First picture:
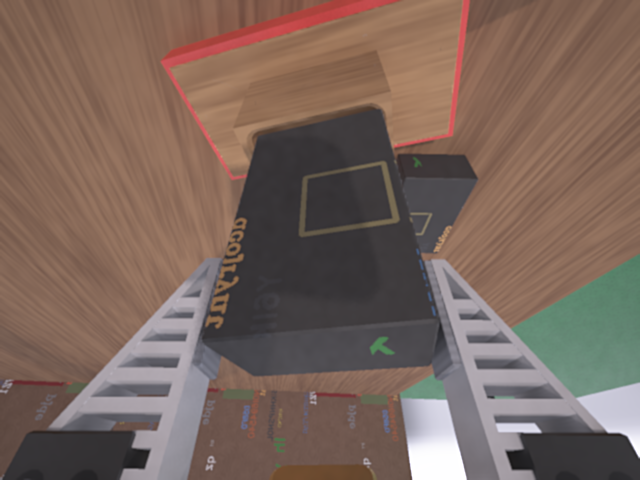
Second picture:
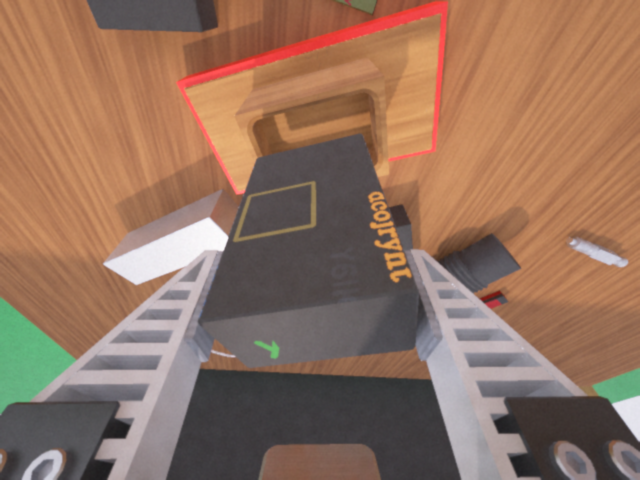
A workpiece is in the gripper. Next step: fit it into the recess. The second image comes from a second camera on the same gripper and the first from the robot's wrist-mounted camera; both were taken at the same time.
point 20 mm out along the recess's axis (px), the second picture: [318, 169]

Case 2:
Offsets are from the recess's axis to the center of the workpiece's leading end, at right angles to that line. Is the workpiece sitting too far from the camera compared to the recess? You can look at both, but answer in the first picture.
No

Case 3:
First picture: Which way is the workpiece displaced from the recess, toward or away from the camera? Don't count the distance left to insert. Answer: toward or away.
toward

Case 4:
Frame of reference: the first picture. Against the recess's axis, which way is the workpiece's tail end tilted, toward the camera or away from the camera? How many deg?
0°
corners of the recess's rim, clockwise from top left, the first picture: [247, 136], [380, 105], [385, 177], [276, 197]
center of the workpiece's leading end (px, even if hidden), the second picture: [314, 173]
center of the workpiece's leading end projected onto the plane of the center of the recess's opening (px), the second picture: [314, 164]
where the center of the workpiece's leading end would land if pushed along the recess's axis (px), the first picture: [324, 141]
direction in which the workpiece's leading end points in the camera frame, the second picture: [-0.02, -0.69, 0.73]
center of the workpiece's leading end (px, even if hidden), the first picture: [324, 153]
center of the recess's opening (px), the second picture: [318, 147]
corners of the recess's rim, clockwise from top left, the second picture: [247, 123], [374, 91], [380, 168], [275, 191]
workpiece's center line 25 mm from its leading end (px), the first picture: [325, 198]
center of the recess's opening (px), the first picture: [320, 158]
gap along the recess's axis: 8.7 mm

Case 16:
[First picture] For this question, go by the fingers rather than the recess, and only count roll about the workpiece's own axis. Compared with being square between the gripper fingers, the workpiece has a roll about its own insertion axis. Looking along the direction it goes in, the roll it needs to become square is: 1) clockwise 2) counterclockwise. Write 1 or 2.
1
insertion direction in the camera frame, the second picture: [-0.01, -0.69, 0.73]
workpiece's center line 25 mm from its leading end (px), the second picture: [315, 208]

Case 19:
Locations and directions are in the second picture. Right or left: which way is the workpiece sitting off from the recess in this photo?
left

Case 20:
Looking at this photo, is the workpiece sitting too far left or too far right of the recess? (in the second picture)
It's sitting too far left.
